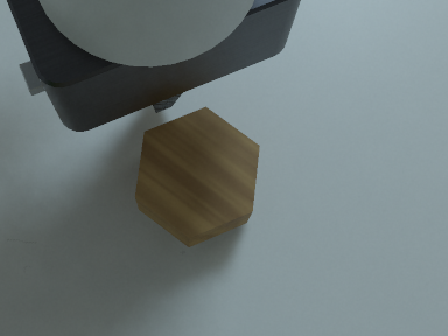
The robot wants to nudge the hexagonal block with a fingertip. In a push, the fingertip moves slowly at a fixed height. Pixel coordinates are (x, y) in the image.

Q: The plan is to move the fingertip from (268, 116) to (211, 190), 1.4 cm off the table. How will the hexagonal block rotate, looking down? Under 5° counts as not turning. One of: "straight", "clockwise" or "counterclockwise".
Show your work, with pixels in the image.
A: In the image, it goes mostly down.
The center of mass is at (197, 178).
The push's line passes right of the center of mass.
Pushing down, right of the center of mass, turns it clockwise.
Answer: clockwise
